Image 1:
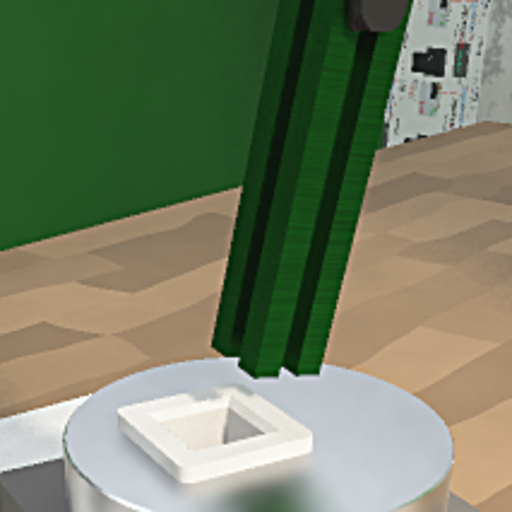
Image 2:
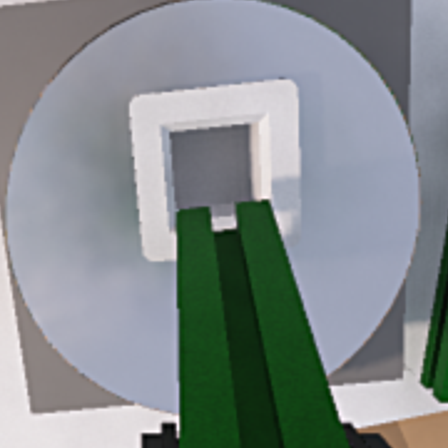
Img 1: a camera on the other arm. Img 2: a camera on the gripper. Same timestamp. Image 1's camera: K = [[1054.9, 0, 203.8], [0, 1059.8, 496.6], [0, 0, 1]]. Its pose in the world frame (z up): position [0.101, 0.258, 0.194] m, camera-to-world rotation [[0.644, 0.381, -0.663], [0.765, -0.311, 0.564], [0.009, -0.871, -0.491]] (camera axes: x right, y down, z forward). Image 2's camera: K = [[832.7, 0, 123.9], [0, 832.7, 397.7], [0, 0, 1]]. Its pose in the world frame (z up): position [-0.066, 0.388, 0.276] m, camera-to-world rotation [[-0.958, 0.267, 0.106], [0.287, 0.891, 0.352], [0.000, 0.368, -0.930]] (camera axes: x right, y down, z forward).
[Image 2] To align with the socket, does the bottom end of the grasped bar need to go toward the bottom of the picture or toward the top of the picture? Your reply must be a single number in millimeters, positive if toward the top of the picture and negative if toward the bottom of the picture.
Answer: +14.3

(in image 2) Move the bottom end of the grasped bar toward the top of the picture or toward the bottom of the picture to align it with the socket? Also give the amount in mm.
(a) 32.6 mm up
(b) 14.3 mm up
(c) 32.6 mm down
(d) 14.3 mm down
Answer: b

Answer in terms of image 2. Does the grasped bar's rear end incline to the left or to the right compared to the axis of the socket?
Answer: left

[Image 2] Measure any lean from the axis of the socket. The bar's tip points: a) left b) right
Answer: b

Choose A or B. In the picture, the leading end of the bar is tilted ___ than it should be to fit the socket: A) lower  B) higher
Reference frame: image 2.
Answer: B

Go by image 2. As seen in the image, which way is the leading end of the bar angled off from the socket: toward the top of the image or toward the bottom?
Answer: top
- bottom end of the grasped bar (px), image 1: (264, 360)
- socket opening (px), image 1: (213, 421)
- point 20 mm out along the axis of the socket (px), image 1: (214, 346)
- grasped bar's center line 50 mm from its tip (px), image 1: (310, 156)
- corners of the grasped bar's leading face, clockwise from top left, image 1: (210, 346), (274, 344), (319, 374), (254, 378)
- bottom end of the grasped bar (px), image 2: (225, 248)
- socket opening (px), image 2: (217, 173)
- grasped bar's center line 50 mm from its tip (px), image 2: (242, 357)
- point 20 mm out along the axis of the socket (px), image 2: (227, 185)
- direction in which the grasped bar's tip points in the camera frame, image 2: [0.05, -0.52, 0.85]
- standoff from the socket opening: 13.9 mm
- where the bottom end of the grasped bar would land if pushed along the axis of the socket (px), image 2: (219, 236)
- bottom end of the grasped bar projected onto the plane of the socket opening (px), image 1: (262, 411)
